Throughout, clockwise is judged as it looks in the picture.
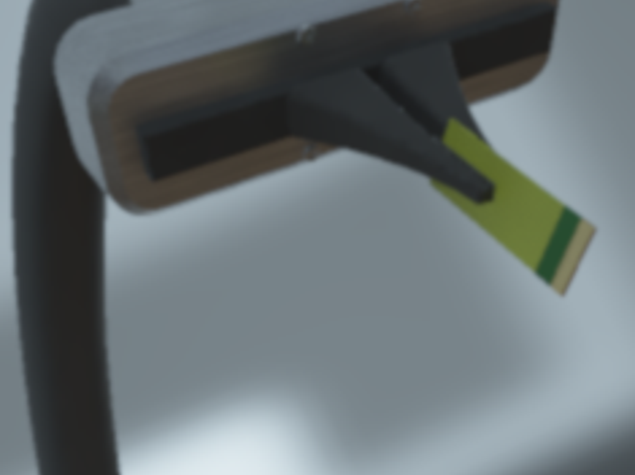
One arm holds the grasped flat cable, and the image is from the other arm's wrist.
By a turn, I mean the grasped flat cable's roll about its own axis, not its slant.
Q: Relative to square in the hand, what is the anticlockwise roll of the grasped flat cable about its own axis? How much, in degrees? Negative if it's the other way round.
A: -18.6
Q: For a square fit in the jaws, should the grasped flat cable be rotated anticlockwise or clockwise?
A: anticlockwise
